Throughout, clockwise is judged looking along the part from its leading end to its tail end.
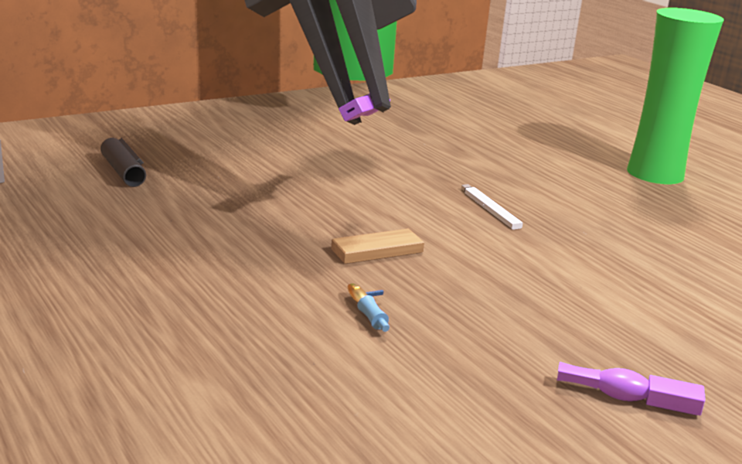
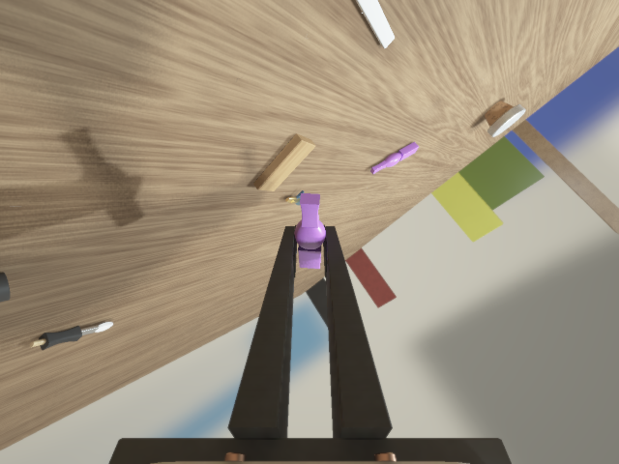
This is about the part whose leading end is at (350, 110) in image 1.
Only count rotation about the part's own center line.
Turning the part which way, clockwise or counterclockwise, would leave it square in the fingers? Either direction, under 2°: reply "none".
clockwise
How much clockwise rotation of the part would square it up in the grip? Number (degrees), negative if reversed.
+4
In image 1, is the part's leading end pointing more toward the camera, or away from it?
toward
